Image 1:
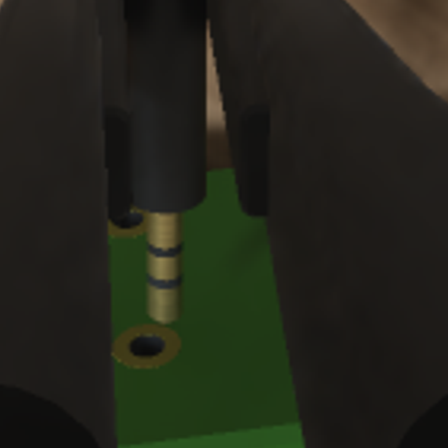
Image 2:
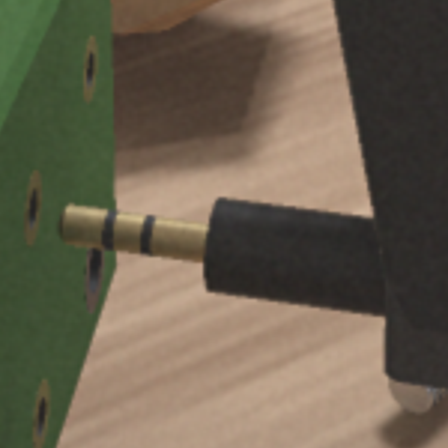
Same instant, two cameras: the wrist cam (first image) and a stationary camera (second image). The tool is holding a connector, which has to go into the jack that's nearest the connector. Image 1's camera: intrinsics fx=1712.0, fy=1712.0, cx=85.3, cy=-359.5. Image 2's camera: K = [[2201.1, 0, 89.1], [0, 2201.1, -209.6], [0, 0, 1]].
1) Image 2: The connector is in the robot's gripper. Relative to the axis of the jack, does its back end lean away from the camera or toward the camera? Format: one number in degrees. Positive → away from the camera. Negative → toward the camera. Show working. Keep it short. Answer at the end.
If it were straight, the connector would be seen about 79° from end-on
It's seen about 74° from end-on
Its back end leans 79 - 74 = 5° toward the camera, so its leading end points away from the camera
Answer: -5
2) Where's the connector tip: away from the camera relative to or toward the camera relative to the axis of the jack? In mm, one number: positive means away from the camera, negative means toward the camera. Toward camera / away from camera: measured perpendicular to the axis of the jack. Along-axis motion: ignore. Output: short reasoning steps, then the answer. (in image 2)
Image 2: leading end at [62, 223], jack at [32, 208]
Image 1: leading end at [165, 315], jack at [146, 346]
Let g be the gap along the axis, d the offset away from image 2's camera, and s the offset downward in image 2
s ≈ 1.1 mm
In image 2 it looks 2.8 mm out along the axis: 0.98 g + 0.21 d = 2.8
In image 1 it looks 2.2 mm across the axis (right is positive): -0.85 d + 0.53 s = 2.2
Solving: g = 3.3 mm, d = -1.9 mm
Answer: -1.9
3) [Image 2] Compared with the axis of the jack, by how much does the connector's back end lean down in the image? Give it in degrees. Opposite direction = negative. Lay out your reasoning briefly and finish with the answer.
Leading end at [62, 223]
20 mm back along its center line: [281, 253]
If it were straight, that would be at [285, 244]
The difference has a component of 10.0 px down in the image
At about 11.67 px/mm, that's 10.0 / 11.67 = 0.9 mm
Its back end leans asin(0.9 / 20) = 3° that way, so its leading end points up in the image
Answer: 3
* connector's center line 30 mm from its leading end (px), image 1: [163, 40]
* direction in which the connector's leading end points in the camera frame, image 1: [0.02, 0.97, 0.23]
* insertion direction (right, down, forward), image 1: [0.11, 0.97, 0.23]
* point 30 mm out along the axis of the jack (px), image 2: [364, 238]
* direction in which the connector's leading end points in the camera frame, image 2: [-0.96, -0.08, 0.28]
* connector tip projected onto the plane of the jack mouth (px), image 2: [27, 220]
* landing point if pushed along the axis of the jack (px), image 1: [168, 343]
